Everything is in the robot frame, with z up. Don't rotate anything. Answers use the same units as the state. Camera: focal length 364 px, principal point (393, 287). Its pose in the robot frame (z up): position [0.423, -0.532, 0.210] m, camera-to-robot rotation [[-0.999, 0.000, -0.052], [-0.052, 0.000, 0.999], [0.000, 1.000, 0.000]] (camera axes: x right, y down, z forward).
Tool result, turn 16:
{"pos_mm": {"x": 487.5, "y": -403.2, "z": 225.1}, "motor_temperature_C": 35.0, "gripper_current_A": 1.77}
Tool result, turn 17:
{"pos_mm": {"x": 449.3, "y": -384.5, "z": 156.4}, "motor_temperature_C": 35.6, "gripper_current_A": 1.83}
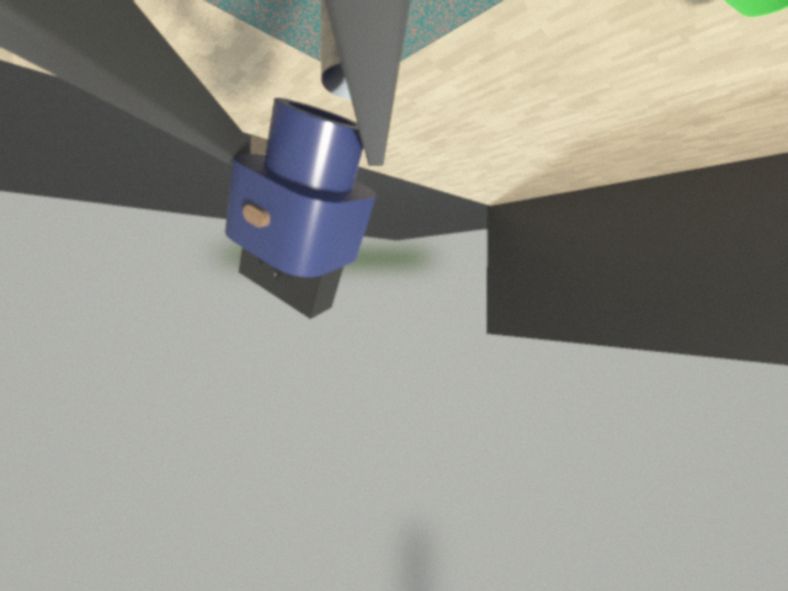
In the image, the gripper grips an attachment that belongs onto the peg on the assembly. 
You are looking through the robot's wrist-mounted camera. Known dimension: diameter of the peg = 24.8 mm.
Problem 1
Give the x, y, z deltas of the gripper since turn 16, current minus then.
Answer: {"x": -38.2, "y": 18.7, "z": -68.7}
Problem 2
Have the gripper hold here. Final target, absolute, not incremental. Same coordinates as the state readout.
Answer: {"x": 449.3, "y": -384.5, "z": 156.4}
